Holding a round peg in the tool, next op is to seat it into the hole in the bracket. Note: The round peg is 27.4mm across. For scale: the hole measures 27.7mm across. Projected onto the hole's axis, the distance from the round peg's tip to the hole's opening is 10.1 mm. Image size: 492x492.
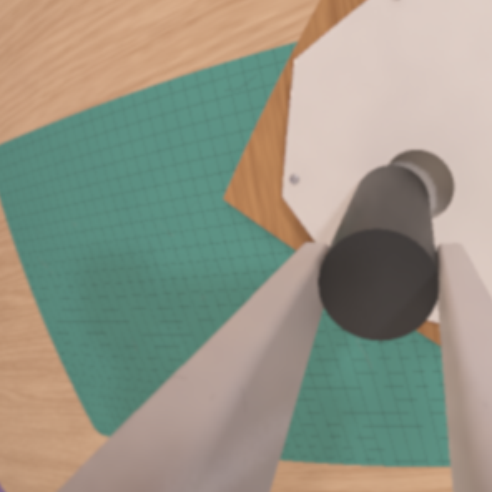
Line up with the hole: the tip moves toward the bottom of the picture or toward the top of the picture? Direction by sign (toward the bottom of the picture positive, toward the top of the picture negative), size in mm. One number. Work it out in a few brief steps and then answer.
Tip at (391, 202), hole at (417, 185)
Gap along the axis ≈ 10.1 mm
Pushed straight in, it lands at (398, 194)
Its miss has a component of 9.9 px toward the bottom of the picture
Scale that way ≈ 2.57 px/mm
Offset = 9.9 / 2.57 = 3.9 mm
So: -3.9
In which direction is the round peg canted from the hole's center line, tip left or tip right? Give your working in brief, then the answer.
Tip at (391, 202)
50 mm back along its center line: (384, 247)
If it were straight, that would be at (345, 255)
The difference has a component of 38.6 px right
At about 3.5 px/mm, that's 38.6 / 3.5 = 11.0 mm
Its rear end leans asin(11.0 / 50) = 13° that way, so its tip points left
So: left
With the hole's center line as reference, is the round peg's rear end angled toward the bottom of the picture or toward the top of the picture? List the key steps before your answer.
Tip at (391, 202)
50 mm back along its center line: (384, 247)
If it were straight, that would be at (345, 255)
The difference has a component of 9.6 px toward the top of the picture
At about 3.38 px/mm, that's 9.6 / 3.38 = 2.8 mm
Its rear end leans asin(2.8 / 50) = 3° that way, so its tip points toward the bottom of the picture
So: up
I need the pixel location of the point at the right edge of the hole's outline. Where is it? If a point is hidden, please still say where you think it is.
(454, 188)
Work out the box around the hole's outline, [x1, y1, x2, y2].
[382, 149, 454, 220]
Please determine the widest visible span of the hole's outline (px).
74 px
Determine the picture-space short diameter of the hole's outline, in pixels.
69 px
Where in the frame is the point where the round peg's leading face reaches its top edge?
(391, 164)
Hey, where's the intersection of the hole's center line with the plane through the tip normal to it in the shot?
(411, 193)
